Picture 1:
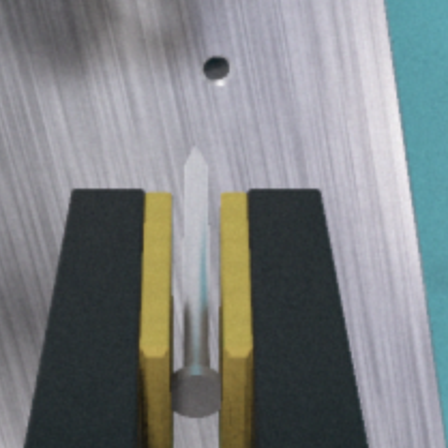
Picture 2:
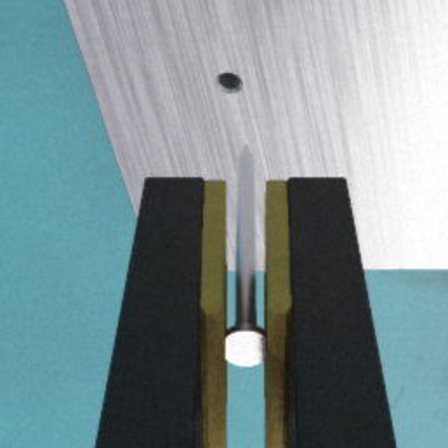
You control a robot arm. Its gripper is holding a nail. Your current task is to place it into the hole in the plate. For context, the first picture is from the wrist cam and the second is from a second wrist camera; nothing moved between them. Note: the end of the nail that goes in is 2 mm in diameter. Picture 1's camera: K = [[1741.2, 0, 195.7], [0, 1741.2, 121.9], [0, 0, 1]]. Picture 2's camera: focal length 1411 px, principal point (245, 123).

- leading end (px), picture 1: (196, 146)
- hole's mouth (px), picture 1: (216, 70)
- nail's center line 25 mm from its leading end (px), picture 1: (196, 349)
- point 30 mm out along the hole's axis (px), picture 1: (272, 250)
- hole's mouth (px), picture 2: (228, 83)
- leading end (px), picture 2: (245, 145)
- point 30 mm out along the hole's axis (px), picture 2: (185, 288)
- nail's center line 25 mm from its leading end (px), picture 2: (245, 310)
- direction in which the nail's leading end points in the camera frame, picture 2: [0.00, -0.60, 0.80]
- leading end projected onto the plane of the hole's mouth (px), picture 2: (258, 76)
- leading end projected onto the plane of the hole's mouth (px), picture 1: (180, 86)

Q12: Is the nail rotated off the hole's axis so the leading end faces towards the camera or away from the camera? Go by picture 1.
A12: towards

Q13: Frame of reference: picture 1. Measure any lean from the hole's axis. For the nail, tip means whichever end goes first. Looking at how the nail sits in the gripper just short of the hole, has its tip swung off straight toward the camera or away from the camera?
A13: Its tip has swung 5° toward the camera.

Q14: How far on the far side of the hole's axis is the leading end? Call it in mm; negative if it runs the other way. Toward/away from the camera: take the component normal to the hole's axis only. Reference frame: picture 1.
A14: +0.5

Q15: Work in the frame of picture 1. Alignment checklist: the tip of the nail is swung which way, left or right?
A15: right

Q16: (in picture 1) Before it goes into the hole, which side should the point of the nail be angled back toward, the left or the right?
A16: It should be angled back toward the left.
